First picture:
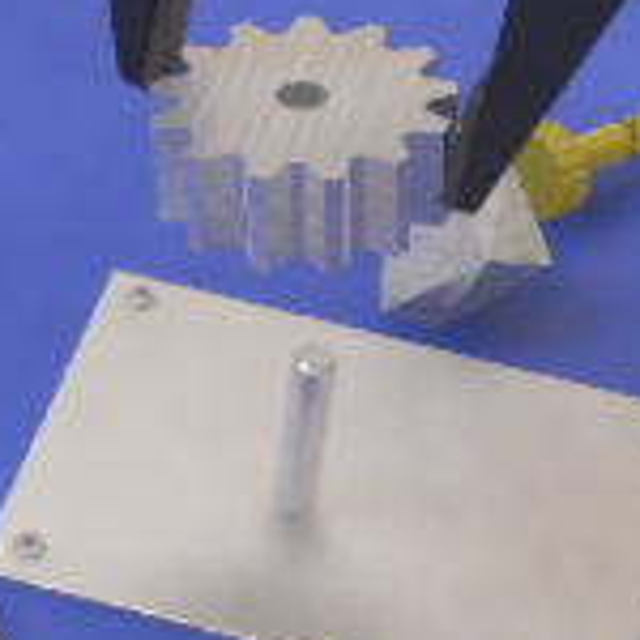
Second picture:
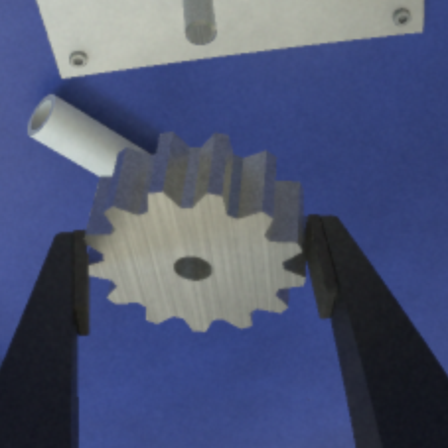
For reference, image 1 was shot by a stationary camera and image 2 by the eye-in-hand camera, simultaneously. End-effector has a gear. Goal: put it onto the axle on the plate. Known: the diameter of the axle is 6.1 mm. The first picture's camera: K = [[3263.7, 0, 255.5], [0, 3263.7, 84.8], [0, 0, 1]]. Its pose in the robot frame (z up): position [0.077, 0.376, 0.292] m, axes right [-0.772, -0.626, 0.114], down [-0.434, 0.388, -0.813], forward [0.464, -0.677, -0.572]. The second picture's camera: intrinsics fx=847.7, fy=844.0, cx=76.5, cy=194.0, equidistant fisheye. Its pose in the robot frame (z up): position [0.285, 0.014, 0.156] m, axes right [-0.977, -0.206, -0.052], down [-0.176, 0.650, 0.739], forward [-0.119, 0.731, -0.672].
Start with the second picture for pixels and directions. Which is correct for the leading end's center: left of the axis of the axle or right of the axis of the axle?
Left

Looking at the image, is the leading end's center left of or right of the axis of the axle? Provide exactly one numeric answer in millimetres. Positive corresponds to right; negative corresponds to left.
-2.4

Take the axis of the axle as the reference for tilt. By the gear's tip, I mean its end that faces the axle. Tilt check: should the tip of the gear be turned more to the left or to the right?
left

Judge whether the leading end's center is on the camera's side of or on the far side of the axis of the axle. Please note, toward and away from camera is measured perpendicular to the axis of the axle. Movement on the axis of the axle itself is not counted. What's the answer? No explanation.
Far side
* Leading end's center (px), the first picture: (304, 188)
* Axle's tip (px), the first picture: (315, 355)
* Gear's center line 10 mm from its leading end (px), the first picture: (302, 116)
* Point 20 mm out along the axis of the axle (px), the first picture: (336, 231)
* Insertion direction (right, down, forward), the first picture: [-0.11, 0.81, 0.57]
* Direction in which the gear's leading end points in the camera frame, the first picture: [0.02, 0.85, 0.52]
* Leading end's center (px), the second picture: (201, 208)
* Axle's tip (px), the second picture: (201, 34)
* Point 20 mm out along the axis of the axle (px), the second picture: (207, 104)
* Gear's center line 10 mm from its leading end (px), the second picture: (194, 254)
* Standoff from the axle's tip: 33.7 mm
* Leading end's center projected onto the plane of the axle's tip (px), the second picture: (192, 81)
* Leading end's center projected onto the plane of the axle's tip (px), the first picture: (271, 403)

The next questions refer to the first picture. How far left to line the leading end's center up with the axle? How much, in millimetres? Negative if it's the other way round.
-4.6

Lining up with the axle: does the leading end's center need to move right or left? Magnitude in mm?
Right, 4.6 mm
